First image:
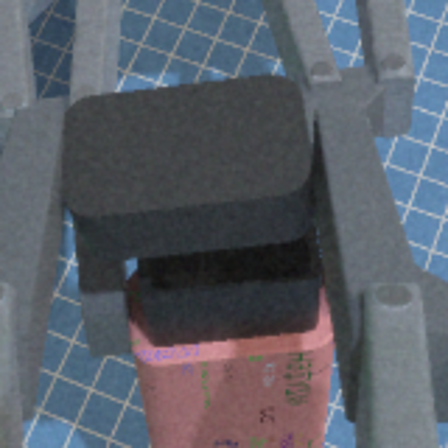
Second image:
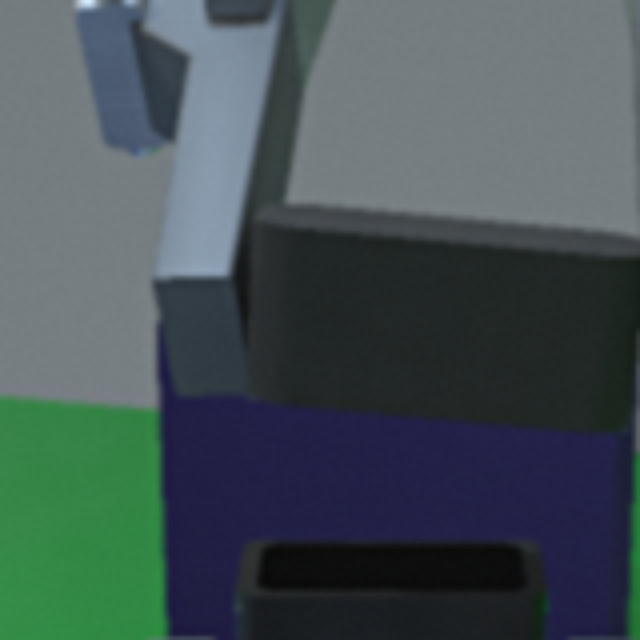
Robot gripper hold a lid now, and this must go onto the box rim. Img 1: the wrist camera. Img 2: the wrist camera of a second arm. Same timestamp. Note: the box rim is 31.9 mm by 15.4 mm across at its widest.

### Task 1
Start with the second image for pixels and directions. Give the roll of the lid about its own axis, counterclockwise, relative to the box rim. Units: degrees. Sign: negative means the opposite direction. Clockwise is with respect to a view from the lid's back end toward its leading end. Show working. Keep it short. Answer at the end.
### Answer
Across its leading end, its midline runs from (250, 381) to (624, 415)
Matched to the box rim, that would run from (250, 382) to (624, 414)
So it's rolled about 2° clockwise
=> -2
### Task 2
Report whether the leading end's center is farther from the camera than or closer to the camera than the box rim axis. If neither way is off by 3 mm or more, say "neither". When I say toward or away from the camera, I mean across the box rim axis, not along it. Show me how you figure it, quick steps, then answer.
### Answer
The second image: leading end at (437, 398), box rim at (392, 566)
The first image: leading end at (196, 193), box rim at (227, 249)
Let g be the gap along the axis, d the offset away from the second image's camera, and s the offset to the right in the second image
s ≈ 4.6 mm
In the second image it looks 16.8 mm out along the axis: 0.93 g + 0.38 d = 16.8
In the first image it looks 9.3 mm out along the axis: 0.5 g - 0.86 d - 0.05 s = 9.3
Solving: g = 18.3 mm, d = -0.5 mm
=> neither
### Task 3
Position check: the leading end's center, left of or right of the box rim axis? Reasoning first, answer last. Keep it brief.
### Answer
Leading end at (437, 398), box rim at (392, 566)
Gap along the axis ≈ 18.3 mm
Pushed straight on, it lands at (435, 568)
Its miss has a component of 43.9 px right
Scale that way ≈ 9.54 px/mm
Offset = 43.9 / 9.54 = 4.6 mm
=> Right
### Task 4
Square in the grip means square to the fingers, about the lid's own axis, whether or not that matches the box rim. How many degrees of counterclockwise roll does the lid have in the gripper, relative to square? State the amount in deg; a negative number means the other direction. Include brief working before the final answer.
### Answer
Across its leading end, its midline runs from (250, 381) to (624, 415)
Square in the fingers, that would run from (252, 379) to (625, 418)
So it's rolled about 4° counterclockwise
=> 4
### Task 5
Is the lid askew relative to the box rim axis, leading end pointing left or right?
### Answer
Left
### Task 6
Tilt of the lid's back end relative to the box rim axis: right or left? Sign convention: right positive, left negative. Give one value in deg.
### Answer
5
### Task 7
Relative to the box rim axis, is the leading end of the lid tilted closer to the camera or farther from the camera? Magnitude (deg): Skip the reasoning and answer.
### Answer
Closer, 5°
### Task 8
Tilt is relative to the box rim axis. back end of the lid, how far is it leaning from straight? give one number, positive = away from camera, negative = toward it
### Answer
+5°
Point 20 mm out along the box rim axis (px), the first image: (224, 187)
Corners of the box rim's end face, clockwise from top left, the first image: (133, 221), (311, 202), (324, 278), (139, 297)
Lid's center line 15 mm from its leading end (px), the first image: (184, 149)
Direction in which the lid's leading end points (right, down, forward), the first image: [0.12, 0.48, 0.87]
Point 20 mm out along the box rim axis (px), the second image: (392, 381)
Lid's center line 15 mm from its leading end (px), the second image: (452, 246)
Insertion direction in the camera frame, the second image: [0.00, 0.90, 0.43]
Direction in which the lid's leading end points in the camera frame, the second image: [-0.09, 0.93, 0.35]
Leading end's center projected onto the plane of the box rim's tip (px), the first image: (201, 249)
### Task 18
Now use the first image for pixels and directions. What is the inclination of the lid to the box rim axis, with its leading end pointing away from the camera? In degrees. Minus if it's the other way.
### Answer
6
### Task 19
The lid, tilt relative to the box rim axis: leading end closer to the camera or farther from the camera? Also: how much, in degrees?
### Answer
Farther, 6°
